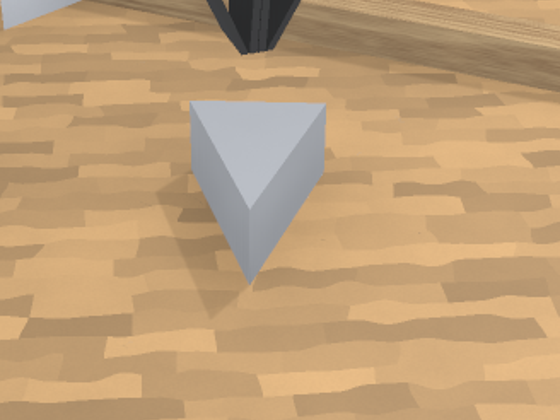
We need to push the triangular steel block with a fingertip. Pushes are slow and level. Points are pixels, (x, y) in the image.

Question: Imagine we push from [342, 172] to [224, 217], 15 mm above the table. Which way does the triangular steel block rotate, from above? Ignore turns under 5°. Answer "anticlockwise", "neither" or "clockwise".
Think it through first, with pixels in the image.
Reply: In the image, it goes mostly left.
The center of mass is at [255, 170]. Projected to the push's height, it's at [255, 162].
The push's line passes below the center of mass.
Pushing left, below the center of mass, turns it clockwise.
Answer: clockwise
